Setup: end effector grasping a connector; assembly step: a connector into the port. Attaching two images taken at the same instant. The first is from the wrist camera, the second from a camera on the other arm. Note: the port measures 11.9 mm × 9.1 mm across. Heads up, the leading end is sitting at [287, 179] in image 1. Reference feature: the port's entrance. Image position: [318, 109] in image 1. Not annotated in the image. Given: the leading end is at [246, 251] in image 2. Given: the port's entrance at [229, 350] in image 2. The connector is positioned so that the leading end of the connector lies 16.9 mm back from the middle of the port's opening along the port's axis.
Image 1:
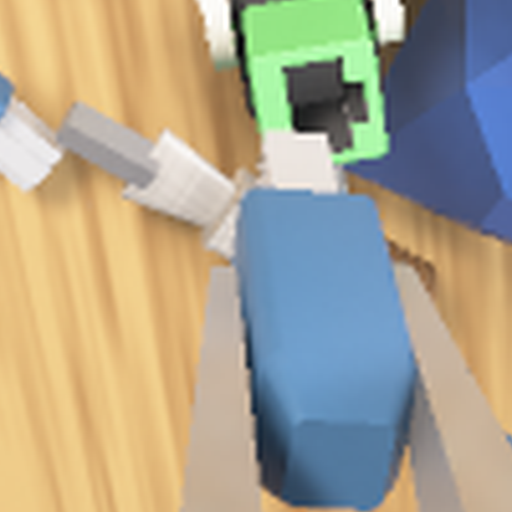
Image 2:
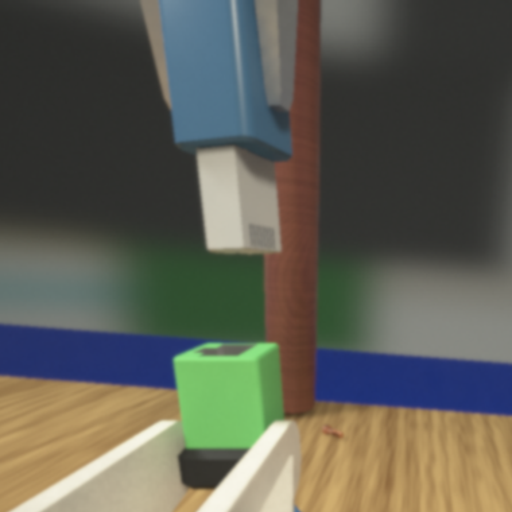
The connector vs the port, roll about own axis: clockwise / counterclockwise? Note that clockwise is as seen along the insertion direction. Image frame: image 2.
clockwise

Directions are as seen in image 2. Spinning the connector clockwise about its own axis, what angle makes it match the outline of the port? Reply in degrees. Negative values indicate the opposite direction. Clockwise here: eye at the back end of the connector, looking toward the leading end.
-16

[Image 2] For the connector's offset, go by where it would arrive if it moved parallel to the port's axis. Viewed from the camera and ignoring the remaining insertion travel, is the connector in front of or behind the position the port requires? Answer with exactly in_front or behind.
in_front

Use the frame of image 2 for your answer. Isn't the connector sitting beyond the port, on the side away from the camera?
No

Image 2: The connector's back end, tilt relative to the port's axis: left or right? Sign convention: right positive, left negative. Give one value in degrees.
0

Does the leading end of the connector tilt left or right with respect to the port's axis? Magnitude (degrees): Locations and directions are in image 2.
0°

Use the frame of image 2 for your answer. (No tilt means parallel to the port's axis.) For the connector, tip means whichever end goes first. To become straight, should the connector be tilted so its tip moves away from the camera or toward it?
It should be tilted so its tip moves away from the camera.

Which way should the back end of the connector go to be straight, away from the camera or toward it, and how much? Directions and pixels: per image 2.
Toward the camera, 2 degrees.
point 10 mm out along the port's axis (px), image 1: [326, 146]
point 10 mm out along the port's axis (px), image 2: [223, 293]
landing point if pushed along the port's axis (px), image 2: [255, 350]
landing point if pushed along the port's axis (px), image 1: [278, 113]
